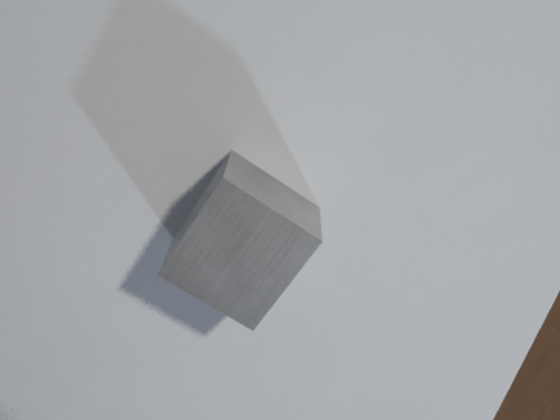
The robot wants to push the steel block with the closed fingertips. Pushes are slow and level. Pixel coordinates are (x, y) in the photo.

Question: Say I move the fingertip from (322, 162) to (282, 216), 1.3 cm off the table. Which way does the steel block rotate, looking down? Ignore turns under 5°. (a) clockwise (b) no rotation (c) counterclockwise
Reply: a
